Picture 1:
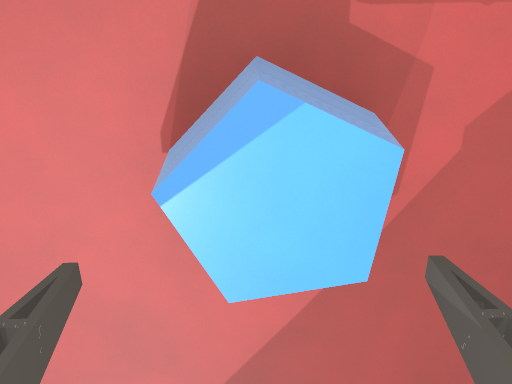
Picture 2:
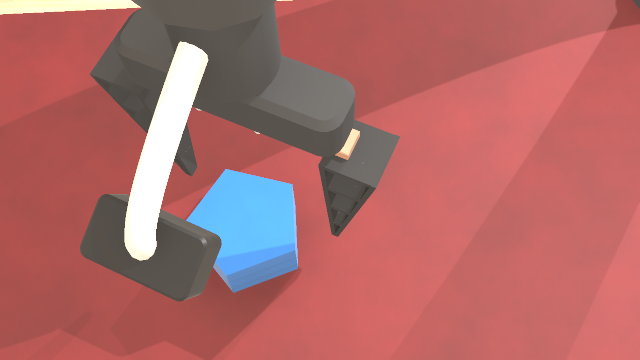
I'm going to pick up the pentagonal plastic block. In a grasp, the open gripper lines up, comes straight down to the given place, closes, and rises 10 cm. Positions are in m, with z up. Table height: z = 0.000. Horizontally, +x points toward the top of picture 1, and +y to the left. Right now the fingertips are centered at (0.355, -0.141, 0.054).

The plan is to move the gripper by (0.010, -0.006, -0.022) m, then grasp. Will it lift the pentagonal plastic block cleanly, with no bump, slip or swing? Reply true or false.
true

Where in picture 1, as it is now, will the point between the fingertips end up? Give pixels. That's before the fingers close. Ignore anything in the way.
(270, 205)

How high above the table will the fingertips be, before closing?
0.032 m

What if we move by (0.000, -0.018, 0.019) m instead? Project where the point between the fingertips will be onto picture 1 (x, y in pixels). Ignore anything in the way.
(323, 310)

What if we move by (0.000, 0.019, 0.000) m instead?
(191, 270)

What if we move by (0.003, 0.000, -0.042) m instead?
(252, 200)

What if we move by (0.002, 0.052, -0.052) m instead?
(121, 191)
